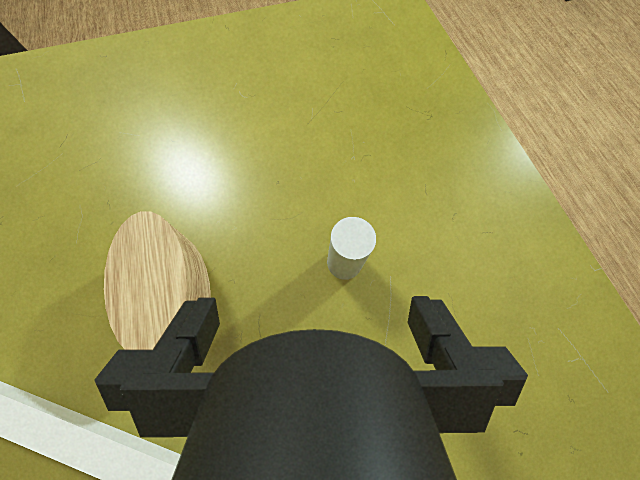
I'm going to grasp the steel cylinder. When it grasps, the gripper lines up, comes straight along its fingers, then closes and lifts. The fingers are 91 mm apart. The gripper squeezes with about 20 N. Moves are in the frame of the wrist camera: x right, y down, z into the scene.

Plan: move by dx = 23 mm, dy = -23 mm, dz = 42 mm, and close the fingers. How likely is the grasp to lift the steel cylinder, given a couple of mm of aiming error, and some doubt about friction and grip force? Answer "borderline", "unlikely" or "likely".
likely

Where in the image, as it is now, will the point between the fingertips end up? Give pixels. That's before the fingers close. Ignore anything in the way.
(351, 256)
